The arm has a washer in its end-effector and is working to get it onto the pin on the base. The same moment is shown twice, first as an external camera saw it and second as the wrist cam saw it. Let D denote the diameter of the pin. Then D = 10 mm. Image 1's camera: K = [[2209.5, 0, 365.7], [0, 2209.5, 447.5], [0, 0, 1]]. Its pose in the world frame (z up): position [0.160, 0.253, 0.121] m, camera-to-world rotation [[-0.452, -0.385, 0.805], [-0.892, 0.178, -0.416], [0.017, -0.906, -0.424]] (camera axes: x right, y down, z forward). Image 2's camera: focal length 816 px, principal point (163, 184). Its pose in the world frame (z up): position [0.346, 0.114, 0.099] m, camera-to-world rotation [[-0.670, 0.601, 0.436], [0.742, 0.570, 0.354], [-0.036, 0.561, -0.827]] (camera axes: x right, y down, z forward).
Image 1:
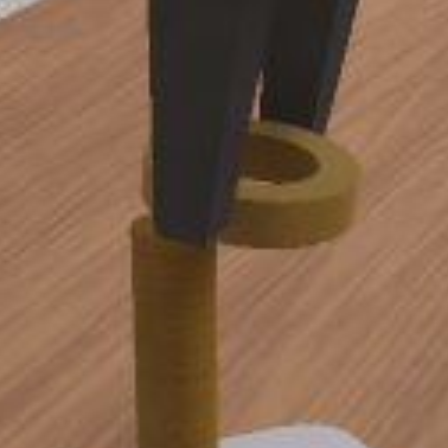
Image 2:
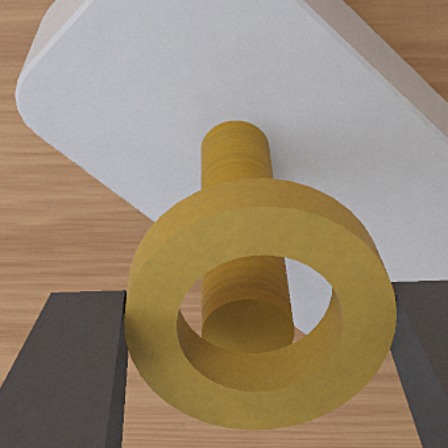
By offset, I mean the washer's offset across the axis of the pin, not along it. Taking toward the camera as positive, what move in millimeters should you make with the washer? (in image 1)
-3.9 mm
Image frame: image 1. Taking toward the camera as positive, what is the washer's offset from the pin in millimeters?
3.9 mm
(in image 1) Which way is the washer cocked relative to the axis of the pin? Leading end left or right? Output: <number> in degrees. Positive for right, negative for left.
-6.8
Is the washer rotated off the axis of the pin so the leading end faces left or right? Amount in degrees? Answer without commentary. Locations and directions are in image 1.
6.8° left
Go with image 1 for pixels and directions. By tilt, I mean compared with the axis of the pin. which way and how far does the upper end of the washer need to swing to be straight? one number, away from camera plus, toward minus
+4.4°
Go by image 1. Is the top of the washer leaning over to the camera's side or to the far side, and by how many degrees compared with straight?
To the camera's side, 4.4 degrees.
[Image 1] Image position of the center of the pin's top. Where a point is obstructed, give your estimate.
(173, 224)
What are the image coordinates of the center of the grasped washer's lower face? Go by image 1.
(247, 204)
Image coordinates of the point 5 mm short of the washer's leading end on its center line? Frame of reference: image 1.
(252, 164)
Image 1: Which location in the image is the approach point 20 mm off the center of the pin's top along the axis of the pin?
(169, 57)
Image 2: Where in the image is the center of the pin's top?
(247, 334)
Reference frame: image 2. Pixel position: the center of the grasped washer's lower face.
(254, 290)
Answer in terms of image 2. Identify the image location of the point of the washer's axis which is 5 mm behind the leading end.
(258, 321)
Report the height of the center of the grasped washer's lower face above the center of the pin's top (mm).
3.7
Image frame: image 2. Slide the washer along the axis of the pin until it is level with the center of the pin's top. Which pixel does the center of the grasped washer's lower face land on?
(252, 266)
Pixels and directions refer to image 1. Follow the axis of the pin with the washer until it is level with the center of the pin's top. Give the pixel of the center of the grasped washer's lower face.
(247, 235)
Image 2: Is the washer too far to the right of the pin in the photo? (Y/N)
Y
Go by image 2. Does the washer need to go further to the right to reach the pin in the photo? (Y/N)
N
